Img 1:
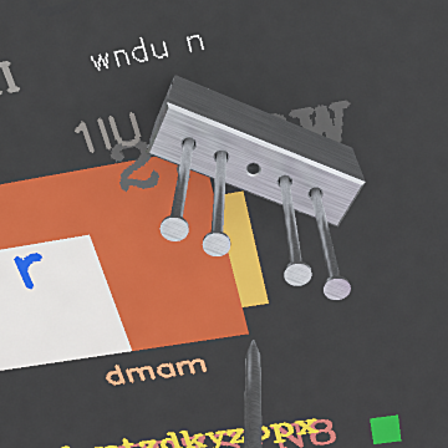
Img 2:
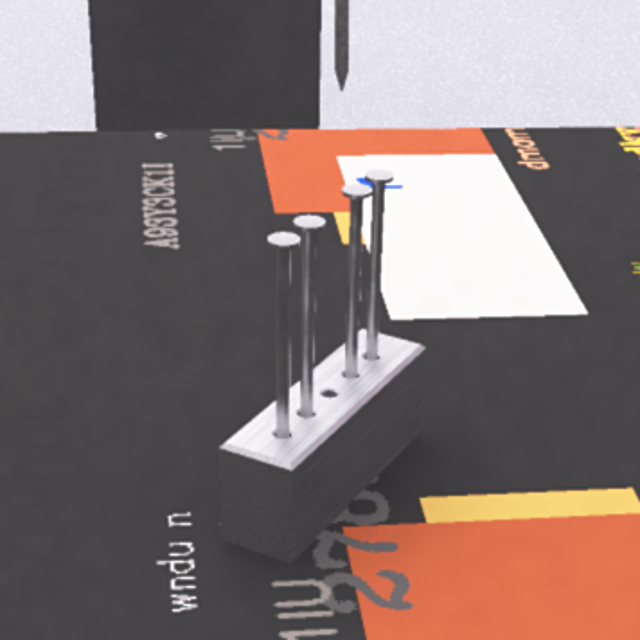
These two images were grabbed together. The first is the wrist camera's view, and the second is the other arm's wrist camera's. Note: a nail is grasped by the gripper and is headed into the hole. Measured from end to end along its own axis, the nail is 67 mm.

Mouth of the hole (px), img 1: (253, 169)
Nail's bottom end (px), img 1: (253, 340)
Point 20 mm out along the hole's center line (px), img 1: (255, 205)
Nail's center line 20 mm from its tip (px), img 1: (252, 427)
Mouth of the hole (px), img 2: (329, 392)
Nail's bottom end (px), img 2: (341, 91)
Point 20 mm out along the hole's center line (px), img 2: (331, 310)
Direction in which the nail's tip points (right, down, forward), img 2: [-0.01, 0.83, 0.56]
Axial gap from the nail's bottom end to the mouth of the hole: 67.7 mm
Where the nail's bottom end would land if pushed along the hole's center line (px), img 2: (333, 396)
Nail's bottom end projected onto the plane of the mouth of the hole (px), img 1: (248, 172)

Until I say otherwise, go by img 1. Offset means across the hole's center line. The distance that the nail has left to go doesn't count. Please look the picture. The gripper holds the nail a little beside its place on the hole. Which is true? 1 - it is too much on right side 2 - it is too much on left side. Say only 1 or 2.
2

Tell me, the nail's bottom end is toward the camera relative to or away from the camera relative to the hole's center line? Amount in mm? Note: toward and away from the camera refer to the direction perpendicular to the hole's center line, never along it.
Away, 1.0 mm
